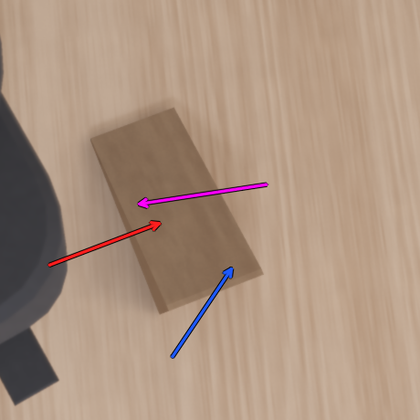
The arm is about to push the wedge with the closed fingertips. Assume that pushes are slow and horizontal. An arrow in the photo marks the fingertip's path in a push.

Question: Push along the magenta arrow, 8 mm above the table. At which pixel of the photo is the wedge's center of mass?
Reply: (179, 229)

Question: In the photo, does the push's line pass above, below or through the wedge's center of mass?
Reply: Above it

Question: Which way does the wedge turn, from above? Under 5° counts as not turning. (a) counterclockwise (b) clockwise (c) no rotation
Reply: a
